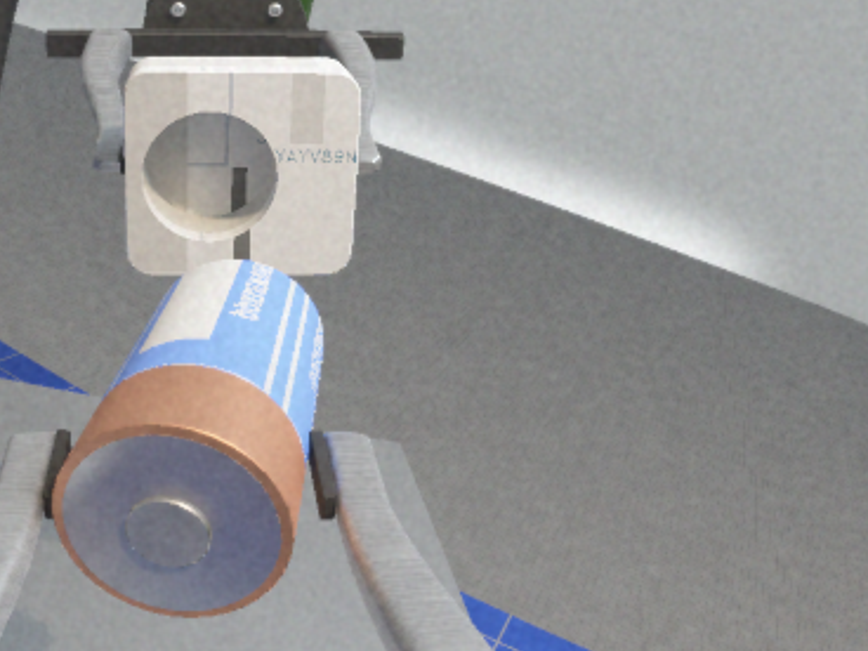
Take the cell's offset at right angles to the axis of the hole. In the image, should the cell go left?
Yes
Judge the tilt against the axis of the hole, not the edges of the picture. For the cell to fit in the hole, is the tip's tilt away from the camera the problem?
Yes
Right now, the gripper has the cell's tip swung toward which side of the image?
Right
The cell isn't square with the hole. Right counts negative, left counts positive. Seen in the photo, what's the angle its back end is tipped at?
11°
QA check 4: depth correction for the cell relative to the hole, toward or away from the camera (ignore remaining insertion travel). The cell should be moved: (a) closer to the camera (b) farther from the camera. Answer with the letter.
a
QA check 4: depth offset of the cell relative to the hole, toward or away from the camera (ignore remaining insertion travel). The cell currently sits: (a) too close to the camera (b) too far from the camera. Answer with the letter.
b
